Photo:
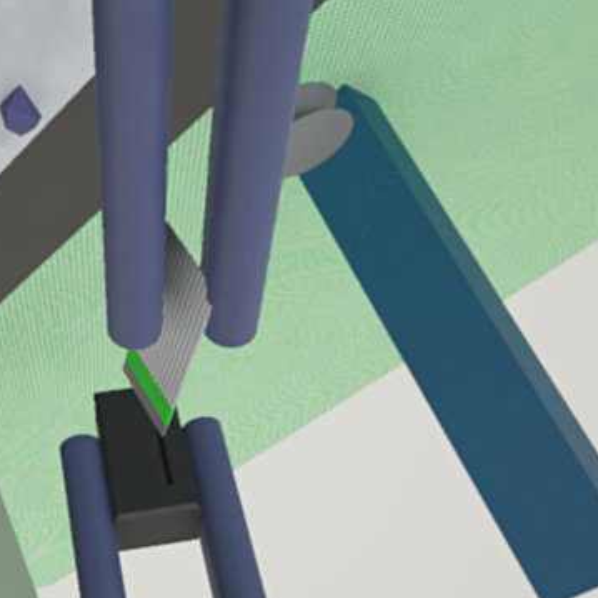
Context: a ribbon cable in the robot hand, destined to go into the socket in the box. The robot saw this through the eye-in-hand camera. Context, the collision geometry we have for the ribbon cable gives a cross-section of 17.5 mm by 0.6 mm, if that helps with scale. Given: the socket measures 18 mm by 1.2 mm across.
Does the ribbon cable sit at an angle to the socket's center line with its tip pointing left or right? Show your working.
Tip at (142, 401)
30 mm back along its center line: (172, 311)
If it were straight, that would be at (141, 306)
The difference has a component of 30.9 px right
At about 5.54 px/mm, that's 30.9 / 5.54 = 5.6 mm
Its tail end leans asin(5.6 / 30) = 11° that way, so its tip points left
Final answer: Left

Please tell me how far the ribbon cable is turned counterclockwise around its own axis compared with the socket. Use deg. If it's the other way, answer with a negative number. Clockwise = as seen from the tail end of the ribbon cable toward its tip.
19

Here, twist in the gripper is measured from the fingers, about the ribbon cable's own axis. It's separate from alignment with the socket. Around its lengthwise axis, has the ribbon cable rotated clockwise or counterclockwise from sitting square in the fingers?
Counterclockwise

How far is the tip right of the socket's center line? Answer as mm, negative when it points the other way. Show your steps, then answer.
Tip at (142, 401), socket at (162, 449)
Gap along the axis ≈ 24.1 mm
Pushed straight in, it lands at (143, 463)
Its miss has a component of 19.2 px left
Scale that way ≈ 4.42 px/mm
Offset = 19.2 / 4.42 = 4.3 mm
Final answer: -4.3

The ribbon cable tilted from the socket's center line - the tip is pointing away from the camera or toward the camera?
Away

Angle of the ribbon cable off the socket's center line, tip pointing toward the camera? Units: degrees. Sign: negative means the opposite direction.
-2

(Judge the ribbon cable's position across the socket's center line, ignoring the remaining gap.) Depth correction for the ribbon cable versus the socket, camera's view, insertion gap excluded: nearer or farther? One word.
farther

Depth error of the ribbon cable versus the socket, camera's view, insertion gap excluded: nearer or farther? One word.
nearer

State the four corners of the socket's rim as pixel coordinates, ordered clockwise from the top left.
(153, 417), (158, 416), (172, 483), (167, 484)

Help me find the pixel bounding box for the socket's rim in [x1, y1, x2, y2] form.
[153, 416, 172, 484]

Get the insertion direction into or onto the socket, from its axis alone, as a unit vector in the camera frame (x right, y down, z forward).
[0.02, 0.62, 0.78]

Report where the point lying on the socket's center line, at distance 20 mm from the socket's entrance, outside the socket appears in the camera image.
(163, 398)

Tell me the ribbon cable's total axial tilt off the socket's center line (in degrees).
11
